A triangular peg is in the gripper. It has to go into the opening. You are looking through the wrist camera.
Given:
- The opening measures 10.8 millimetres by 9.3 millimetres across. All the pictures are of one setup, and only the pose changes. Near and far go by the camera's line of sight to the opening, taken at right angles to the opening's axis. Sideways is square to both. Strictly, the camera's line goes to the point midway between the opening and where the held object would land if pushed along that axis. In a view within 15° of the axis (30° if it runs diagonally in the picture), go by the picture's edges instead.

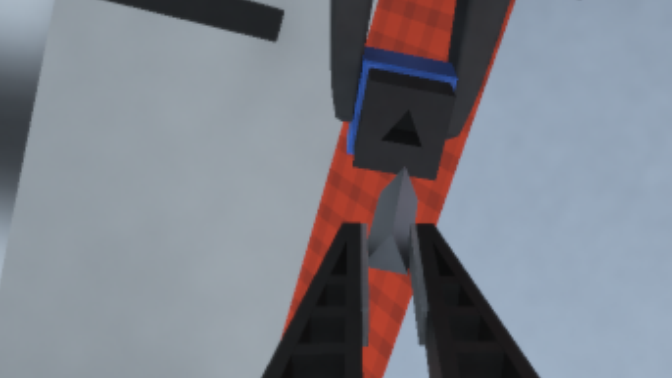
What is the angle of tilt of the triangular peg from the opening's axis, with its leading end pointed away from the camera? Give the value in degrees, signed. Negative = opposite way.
5
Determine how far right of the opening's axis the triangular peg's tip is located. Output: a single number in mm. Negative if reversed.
-2.5
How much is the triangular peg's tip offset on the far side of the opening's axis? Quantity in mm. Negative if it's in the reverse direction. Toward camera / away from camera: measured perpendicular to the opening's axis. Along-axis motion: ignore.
2.9
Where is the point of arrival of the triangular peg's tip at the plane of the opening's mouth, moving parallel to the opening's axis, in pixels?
(395, 144)
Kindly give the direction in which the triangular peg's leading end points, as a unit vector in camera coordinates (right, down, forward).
[0.01, -0.37, 0.93]

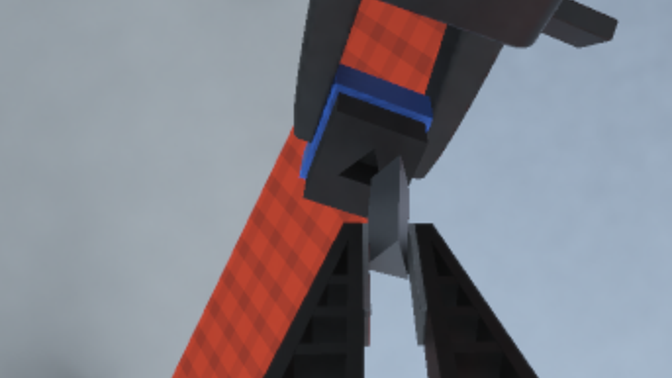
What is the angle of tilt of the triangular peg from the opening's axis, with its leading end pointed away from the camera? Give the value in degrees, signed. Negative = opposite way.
1
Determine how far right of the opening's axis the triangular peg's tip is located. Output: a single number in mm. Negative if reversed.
6.5
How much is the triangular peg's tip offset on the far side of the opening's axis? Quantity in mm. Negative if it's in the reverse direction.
-2.1
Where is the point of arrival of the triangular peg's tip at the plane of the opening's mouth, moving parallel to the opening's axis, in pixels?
(393, 162)
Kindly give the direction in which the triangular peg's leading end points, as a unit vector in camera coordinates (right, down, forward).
[-0.05, -0.48, 0.88]

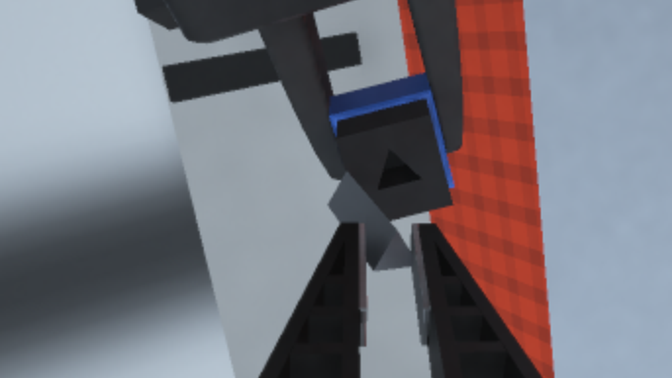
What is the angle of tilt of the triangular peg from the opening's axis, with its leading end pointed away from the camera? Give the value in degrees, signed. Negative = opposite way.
5
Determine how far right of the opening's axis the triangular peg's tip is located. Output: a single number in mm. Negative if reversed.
-11.3
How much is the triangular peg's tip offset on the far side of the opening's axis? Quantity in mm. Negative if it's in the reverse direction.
1.6
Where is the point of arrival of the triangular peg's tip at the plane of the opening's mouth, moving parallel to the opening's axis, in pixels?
(346, 181)
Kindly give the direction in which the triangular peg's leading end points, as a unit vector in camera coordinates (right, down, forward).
[-0.38, -0.32, 0.87]

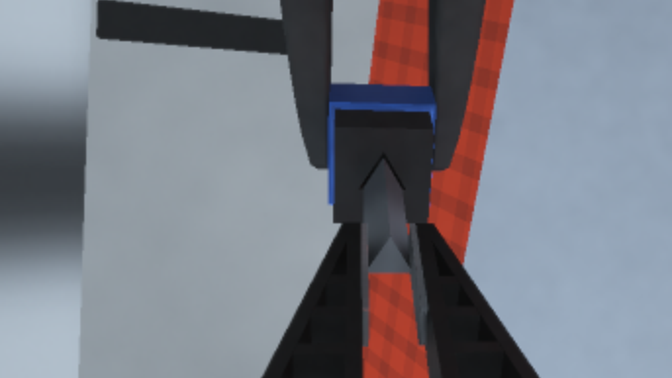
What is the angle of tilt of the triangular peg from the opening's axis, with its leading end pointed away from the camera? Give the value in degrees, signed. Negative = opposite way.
0
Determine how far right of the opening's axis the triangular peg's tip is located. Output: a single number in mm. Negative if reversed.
0.0
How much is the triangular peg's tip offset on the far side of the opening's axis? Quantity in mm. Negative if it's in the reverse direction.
0.0
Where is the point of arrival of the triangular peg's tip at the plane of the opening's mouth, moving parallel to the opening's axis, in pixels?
(382, 177)
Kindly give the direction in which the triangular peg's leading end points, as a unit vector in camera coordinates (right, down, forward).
[-0.12, -0.44, 0.89]

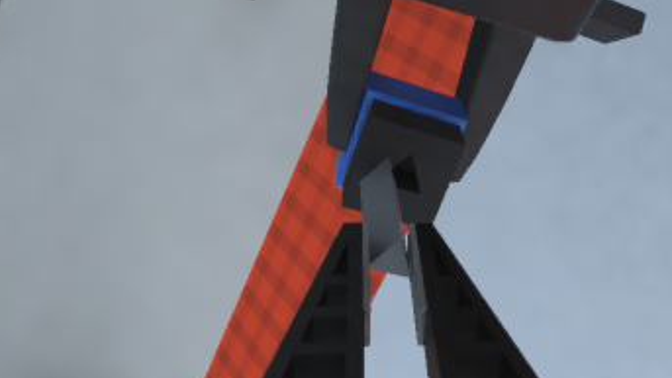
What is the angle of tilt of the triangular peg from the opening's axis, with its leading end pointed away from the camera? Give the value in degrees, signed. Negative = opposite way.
1
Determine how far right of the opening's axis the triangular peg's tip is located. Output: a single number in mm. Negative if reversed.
-4.7
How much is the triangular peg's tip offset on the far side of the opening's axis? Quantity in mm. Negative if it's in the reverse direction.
-1.9
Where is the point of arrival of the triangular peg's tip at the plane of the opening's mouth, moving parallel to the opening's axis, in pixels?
(381, 170)
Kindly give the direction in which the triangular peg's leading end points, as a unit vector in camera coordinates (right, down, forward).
[-0.14, -0.45, 0.88]

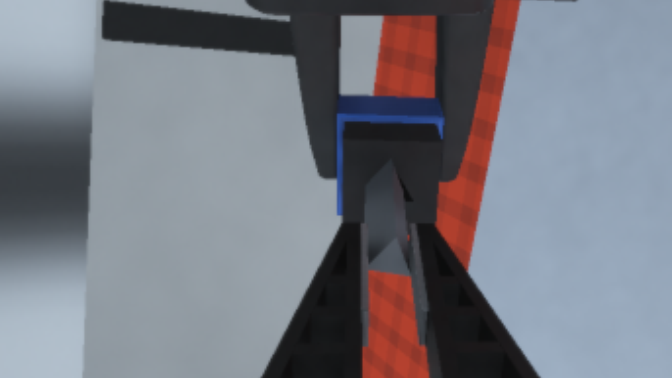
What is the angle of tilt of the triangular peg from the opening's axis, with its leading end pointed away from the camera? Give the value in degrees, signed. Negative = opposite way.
0
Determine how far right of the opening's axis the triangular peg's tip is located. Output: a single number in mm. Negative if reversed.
-0.7
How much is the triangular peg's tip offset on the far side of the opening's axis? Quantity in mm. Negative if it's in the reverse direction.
-3.1
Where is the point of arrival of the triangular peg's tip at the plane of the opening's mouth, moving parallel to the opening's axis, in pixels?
(386, 176)
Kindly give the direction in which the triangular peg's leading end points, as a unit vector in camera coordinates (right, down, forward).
[-0.10, -0.43, 0.90]

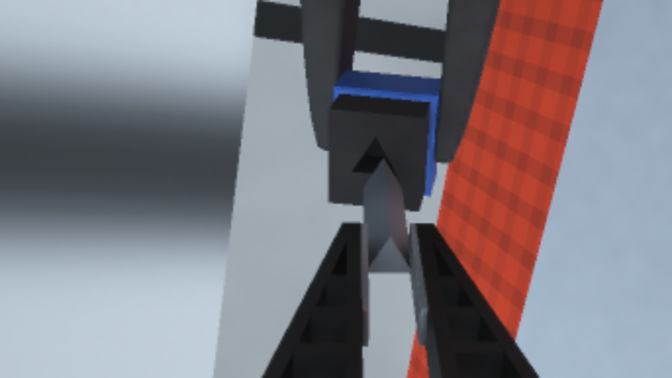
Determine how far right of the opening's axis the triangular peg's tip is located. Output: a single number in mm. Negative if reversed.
3.1
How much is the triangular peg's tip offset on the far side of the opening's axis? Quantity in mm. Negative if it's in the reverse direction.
0.2
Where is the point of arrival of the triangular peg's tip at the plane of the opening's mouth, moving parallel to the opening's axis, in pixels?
(387, 167)
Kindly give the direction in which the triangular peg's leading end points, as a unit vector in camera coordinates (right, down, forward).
[-0.12, -0.44, 0.89]
